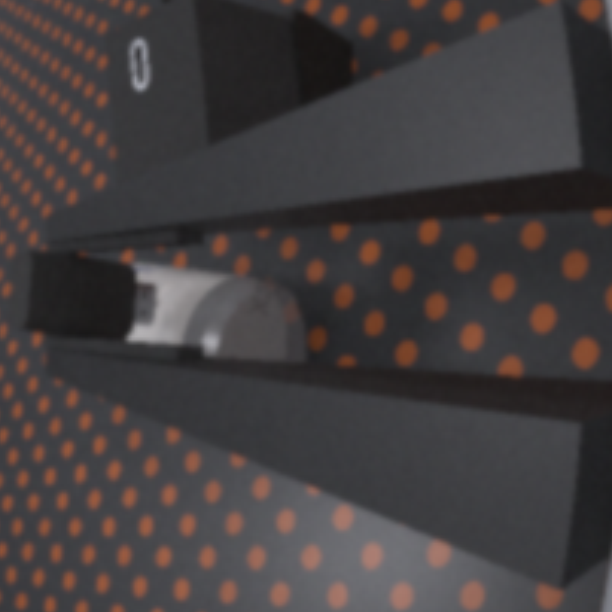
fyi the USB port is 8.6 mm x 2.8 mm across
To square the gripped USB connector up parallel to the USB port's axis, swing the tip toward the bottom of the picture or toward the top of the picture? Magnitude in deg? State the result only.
6 degrees up
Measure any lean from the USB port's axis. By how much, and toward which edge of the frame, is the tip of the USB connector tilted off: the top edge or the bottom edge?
6° toward the bottom edge
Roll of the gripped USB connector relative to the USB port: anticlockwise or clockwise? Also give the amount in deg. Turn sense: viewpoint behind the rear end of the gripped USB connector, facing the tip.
Unclear from this view: probably between 11 degrees clockwise and 17 degrees anticlockwise. A closer look or another angle would help.
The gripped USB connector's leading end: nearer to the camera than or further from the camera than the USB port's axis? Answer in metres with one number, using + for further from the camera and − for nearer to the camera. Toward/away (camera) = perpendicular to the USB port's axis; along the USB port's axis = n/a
-0.0104
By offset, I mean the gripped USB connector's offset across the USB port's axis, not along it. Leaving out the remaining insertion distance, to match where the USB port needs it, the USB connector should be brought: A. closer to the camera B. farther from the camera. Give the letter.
B
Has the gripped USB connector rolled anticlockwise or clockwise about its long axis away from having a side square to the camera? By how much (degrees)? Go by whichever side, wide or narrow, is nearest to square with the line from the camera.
Unclear from this view: somewhere between 4 degrees clockwise and 24 degrees anticlockwise. I'd look again from closer, or from another side.
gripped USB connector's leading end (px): [151, 305]
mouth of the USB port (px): [139, 64]
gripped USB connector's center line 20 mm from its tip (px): [71, 295]
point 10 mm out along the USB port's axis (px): [99, 57]
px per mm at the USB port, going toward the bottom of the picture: 4.9
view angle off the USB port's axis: 53 degrees
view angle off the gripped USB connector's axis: 46 degrees
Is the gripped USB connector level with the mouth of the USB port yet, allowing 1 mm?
yes
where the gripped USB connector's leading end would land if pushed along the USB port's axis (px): [154, 305]
